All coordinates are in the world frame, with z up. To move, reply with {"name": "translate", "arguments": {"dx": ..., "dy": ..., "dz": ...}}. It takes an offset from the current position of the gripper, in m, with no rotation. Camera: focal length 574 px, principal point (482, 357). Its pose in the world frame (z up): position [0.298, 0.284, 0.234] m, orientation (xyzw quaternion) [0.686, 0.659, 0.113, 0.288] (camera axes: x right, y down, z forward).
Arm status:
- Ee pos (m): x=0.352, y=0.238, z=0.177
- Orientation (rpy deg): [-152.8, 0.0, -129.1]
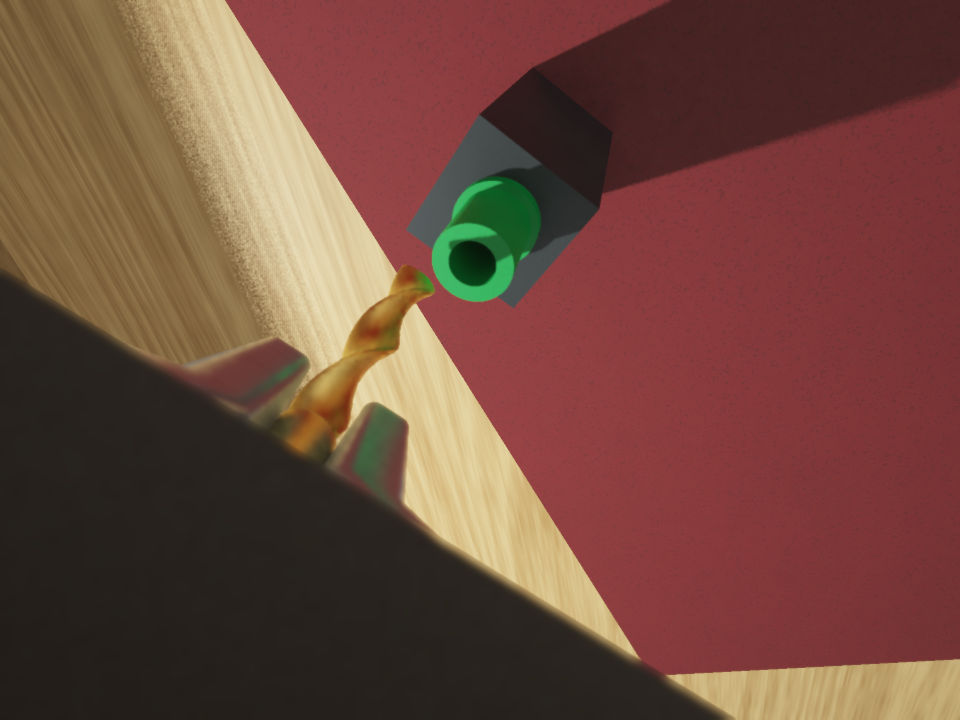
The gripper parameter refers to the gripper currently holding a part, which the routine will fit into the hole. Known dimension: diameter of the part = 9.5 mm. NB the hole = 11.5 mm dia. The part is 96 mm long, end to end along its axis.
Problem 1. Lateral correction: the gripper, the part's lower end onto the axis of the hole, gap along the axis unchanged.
{"name": "translate", "arguments": {"dx": -0.001, "dy": 0.011, "dz": 0.000}}
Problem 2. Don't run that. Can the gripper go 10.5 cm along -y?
{"name": "translate", "arguments": {"dx": 0.000, "dy": -0.105, "dz": 0.000}}
